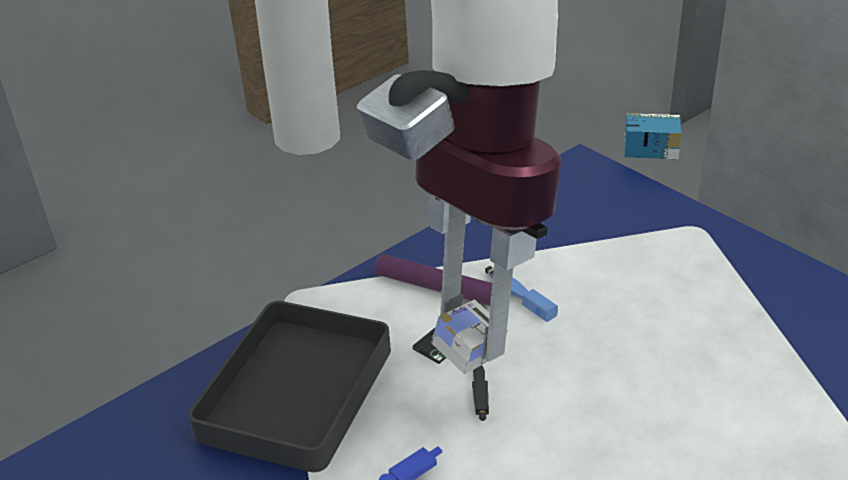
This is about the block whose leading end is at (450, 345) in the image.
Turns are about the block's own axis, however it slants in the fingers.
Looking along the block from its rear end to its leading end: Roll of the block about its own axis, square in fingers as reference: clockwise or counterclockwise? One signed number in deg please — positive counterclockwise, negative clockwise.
12

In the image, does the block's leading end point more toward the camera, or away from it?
Toward

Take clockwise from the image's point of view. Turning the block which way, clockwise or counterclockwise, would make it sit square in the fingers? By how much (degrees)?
Counterclockwise, 12 deg
